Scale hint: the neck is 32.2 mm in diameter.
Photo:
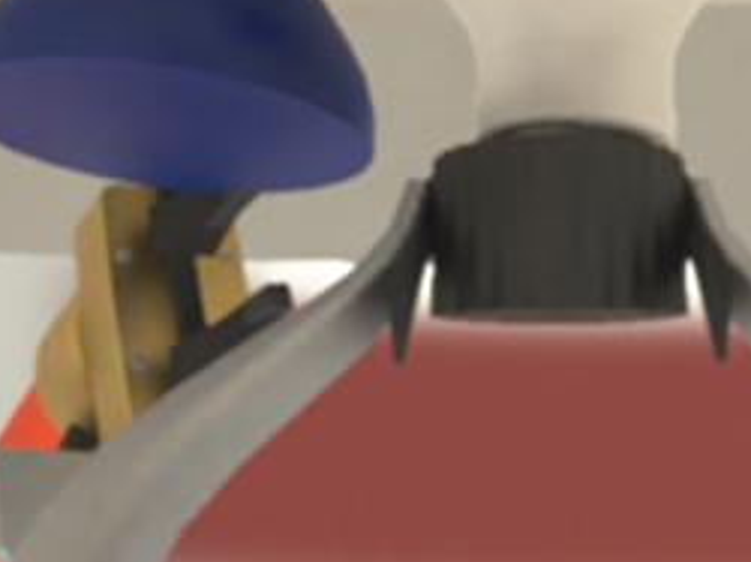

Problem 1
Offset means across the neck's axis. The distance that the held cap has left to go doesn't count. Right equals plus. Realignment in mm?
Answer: 2 mm

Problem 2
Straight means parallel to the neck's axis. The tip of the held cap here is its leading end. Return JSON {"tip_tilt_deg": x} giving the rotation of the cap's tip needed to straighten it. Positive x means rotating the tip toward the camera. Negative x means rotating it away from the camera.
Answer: {"tip_tilt_deg": -3}

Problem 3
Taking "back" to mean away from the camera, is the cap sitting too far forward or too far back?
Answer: too far forward

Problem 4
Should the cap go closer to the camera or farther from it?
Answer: Farther
